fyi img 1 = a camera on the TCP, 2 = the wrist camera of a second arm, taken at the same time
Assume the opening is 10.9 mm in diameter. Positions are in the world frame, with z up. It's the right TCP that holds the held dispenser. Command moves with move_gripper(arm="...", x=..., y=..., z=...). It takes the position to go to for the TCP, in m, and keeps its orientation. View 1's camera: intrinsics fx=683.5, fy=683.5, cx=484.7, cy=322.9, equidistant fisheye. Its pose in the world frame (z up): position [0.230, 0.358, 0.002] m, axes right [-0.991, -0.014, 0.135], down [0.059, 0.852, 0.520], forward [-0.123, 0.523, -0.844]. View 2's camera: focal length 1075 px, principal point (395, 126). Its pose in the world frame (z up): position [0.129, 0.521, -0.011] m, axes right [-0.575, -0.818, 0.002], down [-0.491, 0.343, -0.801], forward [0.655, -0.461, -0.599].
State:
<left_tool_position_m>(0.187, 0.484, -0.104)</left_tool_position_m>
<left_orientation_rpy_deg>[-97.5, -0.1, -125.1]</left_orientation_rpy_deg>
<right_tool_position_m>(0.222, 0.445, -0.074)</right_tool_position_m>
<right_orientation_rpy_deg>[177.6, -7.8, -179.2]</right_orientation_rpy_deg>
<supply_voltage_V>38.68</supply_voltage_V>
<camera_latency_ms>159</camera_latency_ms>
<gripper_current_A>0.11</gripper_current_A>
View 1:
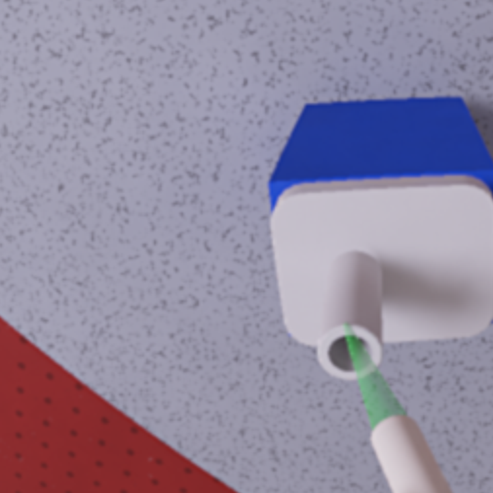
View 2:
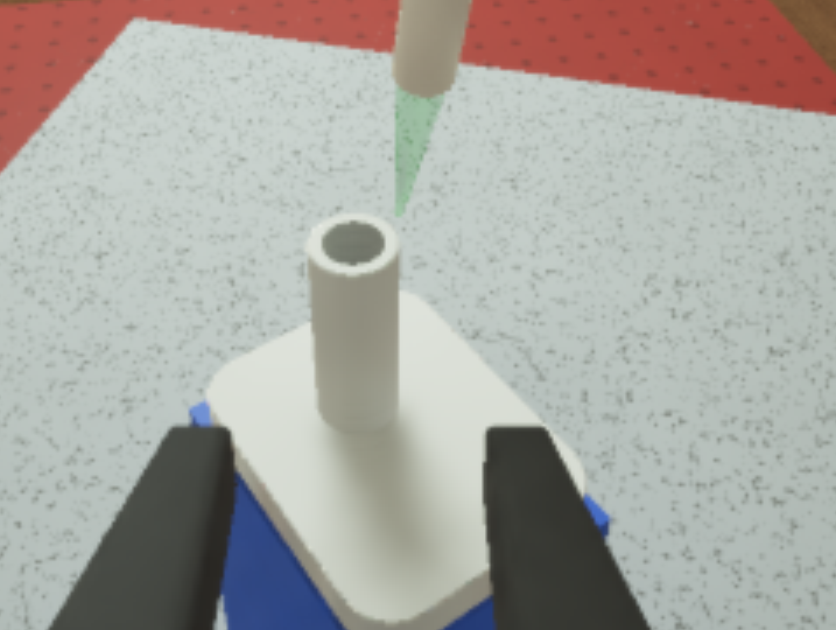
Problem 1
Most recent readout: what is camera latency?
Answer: 159 ms
